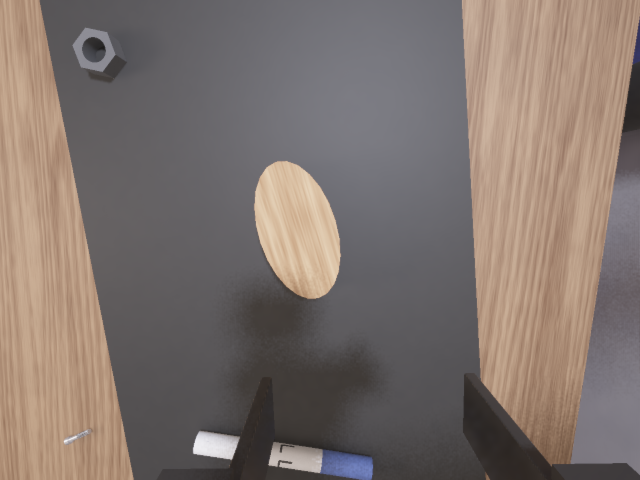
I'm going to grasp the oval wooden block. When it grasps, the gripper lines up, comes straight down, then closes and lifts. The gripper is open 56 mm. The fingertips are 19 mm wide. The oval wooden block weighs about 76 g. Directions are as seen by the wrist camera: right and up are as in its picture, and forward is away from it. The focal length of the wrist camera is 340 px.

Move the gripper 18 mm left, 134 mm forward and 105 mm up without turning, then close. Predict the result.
A finger hits the oval wooden block on the way in.

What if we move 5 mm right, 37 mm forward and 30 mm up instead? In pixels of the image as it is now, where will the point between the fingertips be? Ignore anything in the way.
[366, 286]

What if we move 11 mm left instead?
[331, 404]

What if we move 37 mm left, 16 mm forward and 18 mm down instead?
[253, 432]

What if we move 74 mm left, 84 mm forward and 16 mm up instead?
[209, 301]
